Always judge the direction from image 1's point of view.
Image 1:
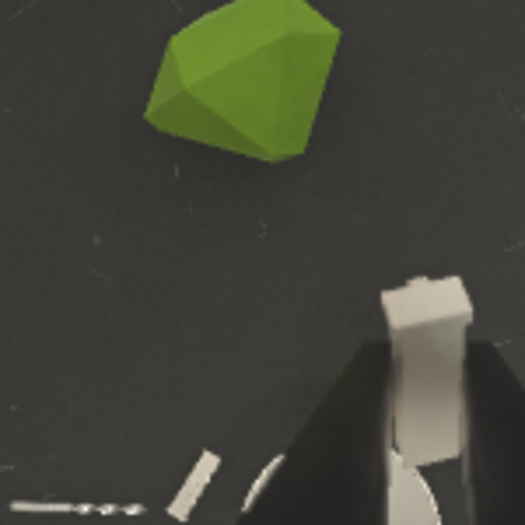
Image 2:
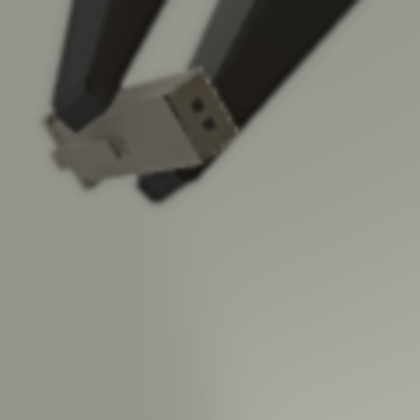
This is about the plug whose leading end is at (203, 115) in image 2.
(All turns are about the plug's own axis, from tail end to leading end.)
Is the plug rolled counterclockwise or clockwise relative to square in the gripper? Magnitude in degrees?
Counterclockwise, 16 degrees
